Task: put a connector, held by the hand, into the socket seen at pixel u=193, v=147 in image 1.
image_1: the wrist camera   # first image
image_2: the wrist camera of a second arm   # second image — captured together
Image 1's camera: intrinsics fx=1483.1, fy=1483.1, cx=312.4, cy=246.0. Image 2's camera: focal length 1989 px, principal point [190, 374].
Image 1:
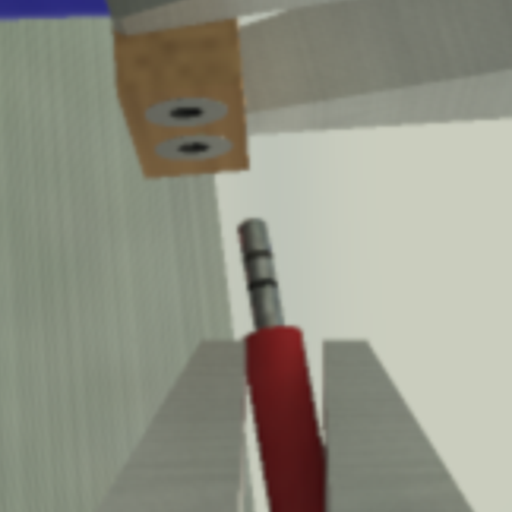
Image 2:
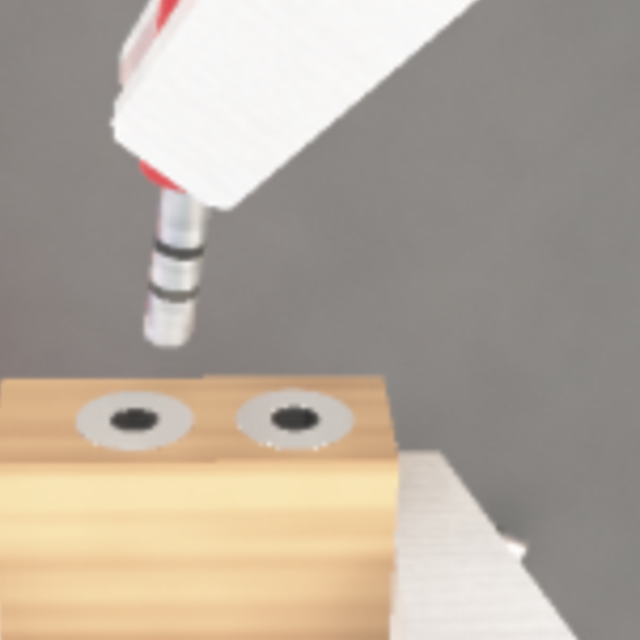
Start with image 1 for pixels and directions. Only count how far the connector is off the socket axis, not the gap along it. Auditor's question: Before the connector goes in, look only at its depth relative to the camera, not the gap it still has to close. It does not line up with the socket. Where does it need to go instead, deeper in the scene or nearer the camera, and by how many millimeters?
Deeper in the scene, 2.8 mm
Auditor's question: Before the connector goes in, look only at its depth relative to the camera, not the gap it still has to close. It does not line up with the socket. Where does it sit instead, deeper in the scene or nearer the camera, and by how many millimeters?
Nearer the camera, 2.8 mm
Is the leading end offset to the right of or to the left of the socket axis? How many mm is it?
right, 6.0 mm
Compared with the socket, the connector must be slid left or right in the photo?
Left
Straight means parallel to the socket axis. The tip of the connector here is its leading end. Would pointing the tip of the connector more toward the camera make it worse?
No
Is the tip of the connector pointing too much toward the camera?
No
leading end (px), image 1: [251, 222]
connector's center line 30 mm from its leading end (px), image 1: [295, 476]
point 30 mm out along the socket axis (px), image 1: [211, 400]
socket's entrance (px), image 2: [134, 420]
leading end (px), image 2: [166, 338]
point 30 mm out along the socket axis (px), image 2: [125, 53]
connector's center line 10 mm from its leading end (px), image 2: [183, 219]
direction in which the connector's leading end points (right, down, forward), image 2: [-0.12, 0.83, 0.55]
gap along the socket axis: 10.4 mm
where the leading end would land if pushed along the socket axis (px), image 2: [168, 460]
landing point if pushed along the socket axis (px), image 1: [244, 136]
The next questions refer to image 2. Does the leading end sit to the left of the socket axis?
no
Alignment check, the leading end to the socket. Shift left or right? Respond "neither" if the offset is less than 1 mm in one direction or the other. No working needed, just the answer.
left
